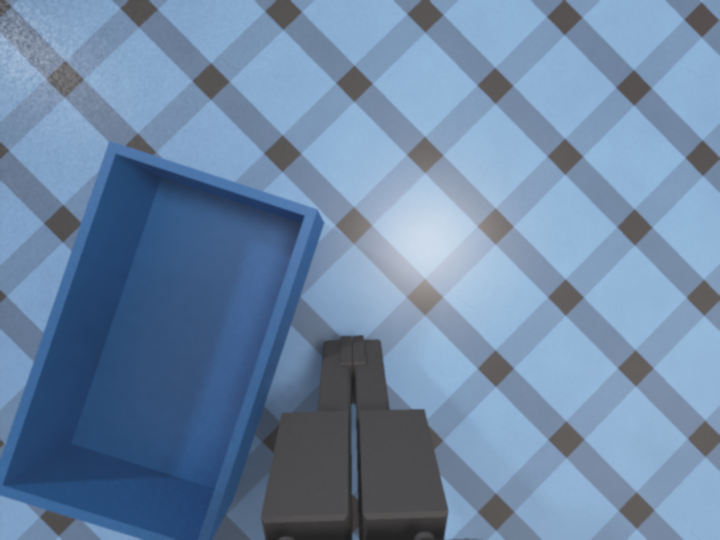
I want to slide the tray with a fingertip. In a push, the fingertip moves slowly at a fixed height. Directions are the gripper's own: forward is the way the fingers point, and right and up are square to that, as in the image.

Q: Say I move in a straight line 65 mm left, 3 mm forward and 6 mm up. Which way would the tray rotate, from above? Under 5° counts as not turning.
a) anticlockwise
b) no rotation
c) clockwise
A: b
